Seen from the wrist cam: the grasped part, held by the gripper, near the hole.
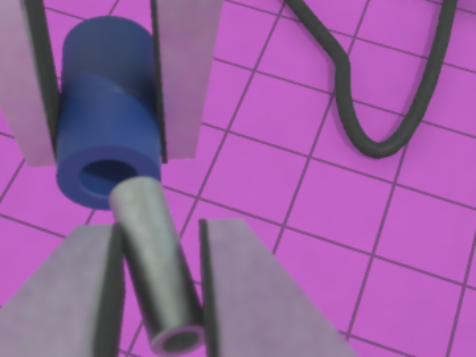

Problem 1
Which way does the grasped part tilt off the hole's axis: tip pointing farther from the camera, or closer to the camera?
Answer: Farther
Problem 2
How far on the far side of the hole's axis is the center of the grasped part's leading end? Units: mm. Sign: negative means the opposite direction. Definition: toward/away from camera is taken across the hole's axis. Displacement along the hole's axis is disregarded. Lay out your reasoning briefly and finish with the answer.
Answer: Tip at [136, 195], hole at [108, 179]
Gap along the axis ≈ 16.9 mm
Pushed straight in, it lands at [135, 119]
Its miss has a component of 59.8 px closer to the camera
Scale that way ≈ 3.52 px/mm
Offset = 59.8 / 3.52 = 17.0 mm
Answer: -17.0
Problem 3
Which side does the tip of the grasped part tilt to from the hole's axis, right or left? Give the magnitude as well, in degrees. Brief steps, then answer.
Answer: Tip at [136, 195]
20 mm back along its center line: [166, 294]
If it were straight, that would be at [137, 299]
The difference has a component of 28.5 px right
At about 6.53 px/mm, that's 28.5 / 6.53 = 4.4 mm
Its tail end leans asin(4.4 / 20) = 13° that way, so its tip points left
Answer: 13° left
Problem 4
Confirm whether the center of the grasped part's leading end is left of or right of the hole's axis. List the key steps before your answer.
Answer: Tip at [136, 195], hole at [108, 179]
Gap along the axis ≈ 16.9 mm
Pushed straight in, it lands at [135, 119]
Its miss has a component of 26.3 px right
Scale that way ≈ 5.44 px/mm
Offset = 26.3 / 5.44 = 4.8 mm
Answer: Right
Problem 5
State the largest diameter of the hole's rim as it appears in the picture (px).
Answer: 59
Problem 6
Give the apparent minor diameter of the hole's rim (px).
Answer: 36
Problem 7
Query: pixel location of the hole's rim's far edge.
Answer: [109, 197]
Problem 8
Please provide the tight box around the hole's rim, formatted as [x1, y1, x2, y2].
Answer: [79, 160, 138, 197]
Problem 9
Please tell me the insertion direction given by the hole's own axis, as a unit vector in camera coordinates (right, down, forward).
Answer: [-0.05, -0.81, 0.58]
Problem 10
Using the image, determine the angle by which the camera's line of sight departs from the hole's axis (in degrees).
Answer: 52
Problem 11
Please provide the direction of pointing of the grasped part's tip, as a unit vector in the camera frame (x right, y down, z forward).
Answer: [-0.27, -0.77, 0.57]
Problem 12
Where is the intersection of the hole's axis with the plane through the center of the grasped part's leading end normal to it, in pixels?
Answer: [108, 252]
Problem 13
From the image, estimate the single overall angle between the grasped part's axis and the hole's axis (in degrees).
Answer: 13
